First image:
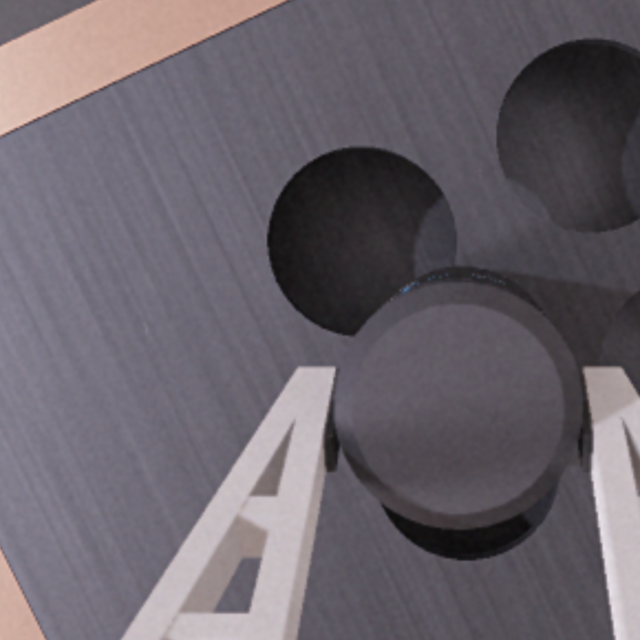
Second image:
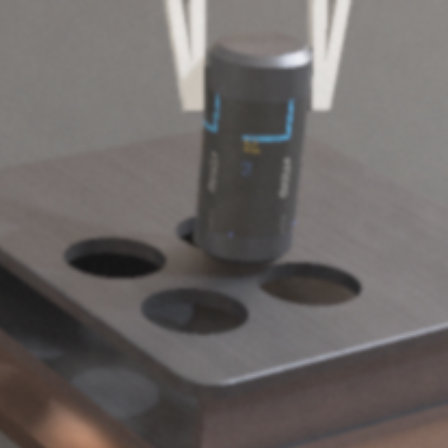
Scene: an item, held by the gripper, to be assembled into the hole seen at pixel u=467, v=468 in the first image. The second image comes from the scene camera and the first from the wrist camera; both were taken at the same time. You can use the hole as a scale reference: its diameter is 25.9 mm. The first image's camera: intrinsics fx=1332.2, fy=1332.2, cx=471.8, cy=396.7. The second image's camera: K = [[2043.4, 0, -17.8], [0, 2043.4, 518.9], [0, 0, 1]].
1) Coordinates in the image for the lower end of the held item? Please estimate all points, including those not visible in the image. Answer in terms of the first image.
[462, 356]
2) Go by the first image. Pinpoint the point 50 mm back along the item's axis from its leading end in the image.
[458, 406]
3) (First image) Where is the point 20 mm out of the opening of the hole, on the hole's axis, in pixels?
[466, 493]
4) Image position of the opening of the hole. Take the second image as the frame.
[225, 233]
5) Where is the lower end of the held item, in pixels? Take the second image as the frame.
[242, 249]
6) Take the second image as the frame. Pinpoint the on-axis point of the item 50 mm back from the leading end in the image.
[261, 52]
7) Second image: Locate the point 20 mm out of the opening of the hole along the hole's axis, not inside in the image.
[233, 159]
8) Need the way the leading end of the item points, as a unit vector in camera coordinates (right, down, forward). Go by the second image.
[-0.03, 0.87, 0.50]
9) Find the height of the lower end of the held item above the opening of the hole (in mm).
2.5 mm
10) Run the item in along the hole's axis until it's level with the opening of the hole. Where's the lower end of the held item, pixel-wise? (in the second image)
[241, 258]
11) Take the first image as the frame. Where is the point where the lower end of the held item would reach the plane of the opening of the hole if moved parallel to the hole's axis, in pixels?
[462, 354]
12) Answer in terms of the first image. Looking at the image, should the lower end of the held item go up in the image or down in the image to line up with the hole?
Down
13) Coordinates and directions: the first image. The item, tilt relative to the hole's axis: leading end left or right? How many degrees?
0 degrees
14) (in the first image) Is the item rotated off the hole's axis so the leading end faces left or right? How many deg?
0 degrees
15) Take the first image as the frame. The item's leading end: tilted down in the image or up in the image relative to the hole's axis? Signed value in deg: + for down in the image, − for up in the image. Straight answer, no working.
-2
